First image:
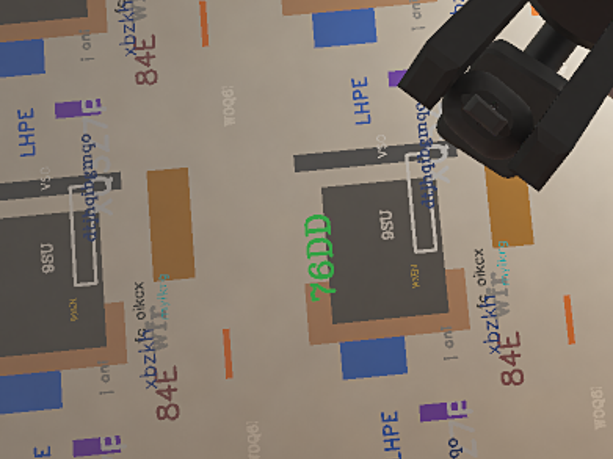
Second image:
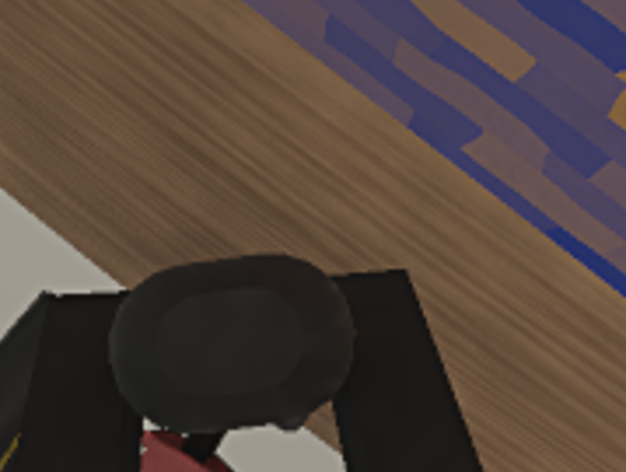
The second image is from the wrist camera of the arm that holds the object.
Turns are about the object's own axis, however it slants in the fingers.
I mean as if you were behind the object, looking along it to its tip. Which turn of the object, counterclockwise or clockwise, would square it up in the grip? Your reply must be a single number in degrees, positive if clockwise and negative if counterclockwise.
4

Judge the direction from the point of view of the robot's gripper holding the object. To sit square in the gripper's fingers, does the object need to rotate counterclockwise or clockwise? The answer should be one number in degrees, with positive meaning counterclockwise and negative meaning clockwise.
-4
